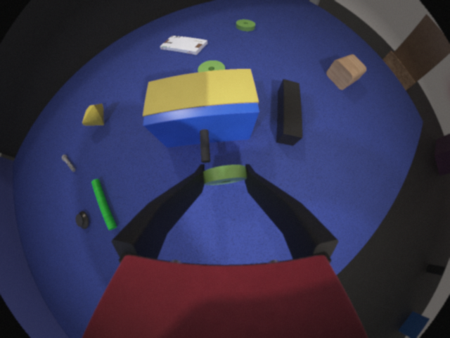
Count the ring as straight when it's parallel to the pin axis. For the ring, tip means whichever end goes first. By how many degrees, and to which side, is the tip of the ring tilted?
3° to the left

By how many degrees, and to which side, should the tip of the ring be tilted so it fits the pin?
3° to the right

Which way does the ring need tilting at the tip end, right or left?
Right

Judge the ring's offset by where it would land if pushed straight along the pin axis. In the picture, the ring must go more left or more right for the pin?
More left

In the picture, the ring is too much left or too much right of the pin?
Too much right

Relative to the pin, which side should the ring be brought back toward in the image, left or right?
Left
